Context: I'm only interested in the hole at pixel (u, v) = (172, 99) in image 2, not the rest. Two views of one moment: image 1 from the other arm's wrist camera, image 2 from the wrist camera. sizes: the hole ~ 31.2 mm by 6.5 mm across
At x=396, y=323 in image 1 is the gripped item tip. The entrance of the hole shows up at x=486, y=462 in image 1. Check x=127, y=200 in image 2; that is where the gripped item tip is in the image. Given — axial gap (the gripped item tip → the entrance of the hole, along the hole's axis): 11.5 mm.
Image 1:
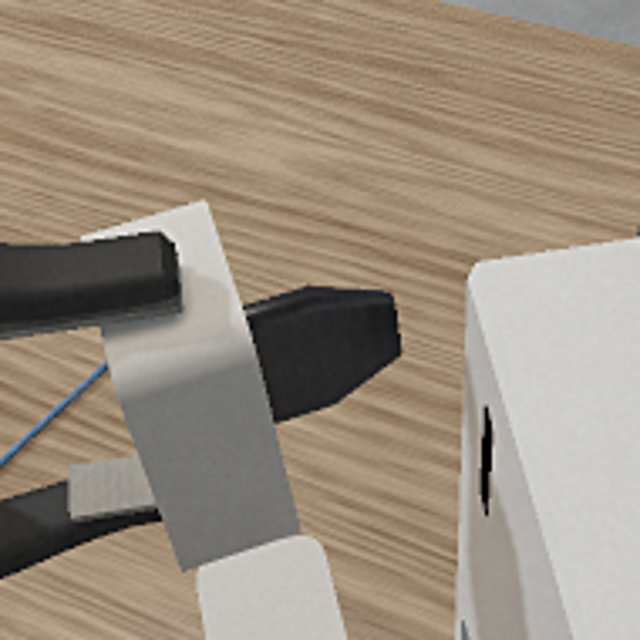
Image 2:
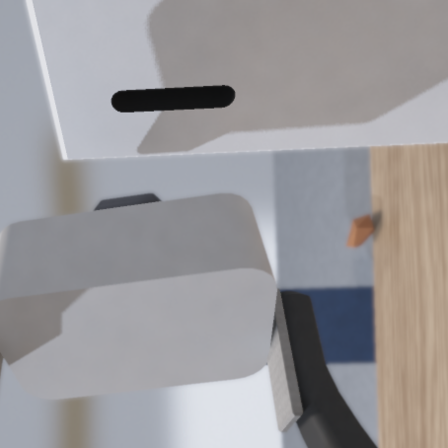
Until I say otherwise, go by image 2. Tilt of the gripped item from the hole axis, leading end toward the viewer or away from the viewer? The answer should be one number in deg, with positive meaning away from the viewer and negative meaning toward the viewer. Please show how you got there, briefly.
If it were straight, the gripped item would be seen about 46° from end-on
It's seen about 38° from end-on
Its tail end leans 46 - 38 = 8° toward the viewer, so its leading end points away from the viewer
Answer: 8
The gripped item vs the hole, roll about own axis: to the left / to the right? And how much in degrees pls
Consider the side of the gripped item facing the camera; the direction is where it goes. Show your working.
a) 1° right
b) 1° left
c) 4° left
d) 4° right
Across its leading end, its midline runs from x=99, y=204 to x=156, y=196
Matched to the hole, that would run from x=98, y=202 to x=156, y=198
So it's rolled about 4° to the left
Answer: c
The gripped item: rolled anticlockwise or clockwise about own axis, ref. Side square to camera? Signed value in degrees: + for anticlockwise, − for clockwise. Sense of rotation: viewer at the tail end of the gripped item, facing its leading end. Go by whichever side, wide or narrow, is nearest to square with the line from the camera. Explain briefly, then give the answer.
Across its leading end, its midline runs from x=99, y=204 to x=156, y=196
Square to the camera, that would run from x=98, y=202 to x=156, y=198
So it's rolled about 6° anticlockwise
Answer: 6
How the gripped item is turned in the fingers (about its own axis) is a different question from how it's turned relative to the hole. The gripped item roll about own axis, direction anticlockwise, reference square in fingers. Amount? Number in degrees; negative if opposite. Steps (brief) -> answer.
Across its leading end, its midline runs from x=99, y=204 to x=156, y=196
Square in the fingers, that would run from x=98, y=201 to x=156, y=199
So it's rolled about 8° anticlockwise
Answer: 8
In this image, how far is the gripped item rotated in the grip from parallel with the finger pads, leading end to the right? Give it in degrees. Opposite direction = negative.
-3
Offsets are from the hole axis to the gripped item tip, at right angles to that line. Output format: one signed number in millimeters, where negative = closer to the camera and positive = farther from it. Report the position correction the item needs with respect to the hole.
-23.6
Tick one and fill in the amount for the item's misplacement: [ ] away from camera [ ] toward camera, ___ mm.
Away from camera, 23.6 mm
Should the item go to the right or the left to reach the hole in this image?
The right
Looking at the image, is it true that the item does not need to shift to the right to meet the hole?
No
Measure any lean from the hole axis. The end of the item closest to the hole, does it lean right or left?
It leans left.
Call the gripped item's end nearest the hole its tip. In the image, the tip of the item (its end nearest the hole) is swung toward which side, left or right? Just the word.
left
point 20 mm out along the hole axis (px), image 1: x=374, y=480
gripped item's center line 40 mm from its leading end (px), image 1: x=184, y=390
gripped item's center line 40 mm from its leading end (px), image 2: x=133, y=310
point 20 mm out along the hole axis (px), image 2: x=176, y=153
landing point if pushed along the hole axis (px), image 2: x=127, y=171
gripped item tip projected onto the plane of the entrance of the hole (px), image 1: x=458, y=313
